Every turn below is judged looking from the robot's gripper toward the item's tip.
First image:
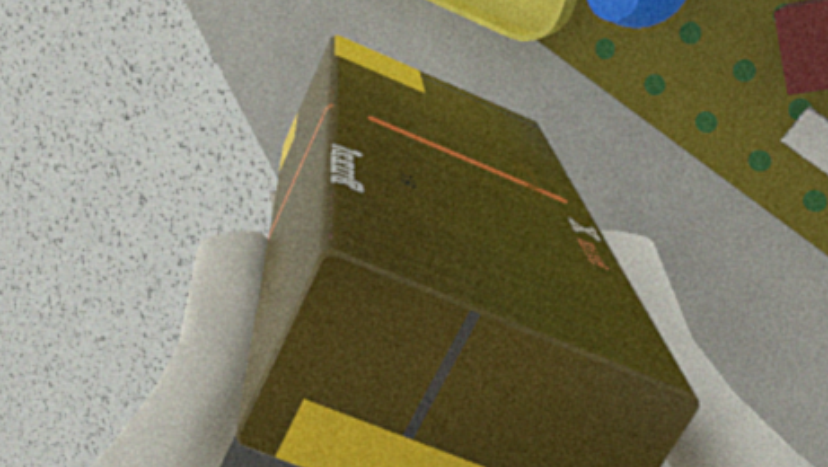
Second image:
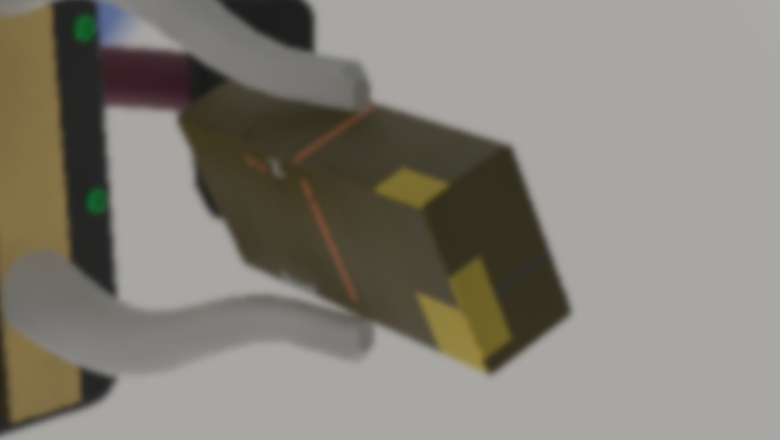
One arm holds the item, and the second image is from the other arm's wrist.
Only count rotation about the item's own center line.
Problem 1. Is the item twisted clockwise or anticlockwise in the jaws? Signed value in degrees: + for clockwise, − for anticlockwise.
+23.8
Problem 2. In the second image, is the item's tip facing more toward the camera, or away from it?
Toward
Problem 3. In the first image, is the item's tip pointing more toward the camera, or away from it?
Away
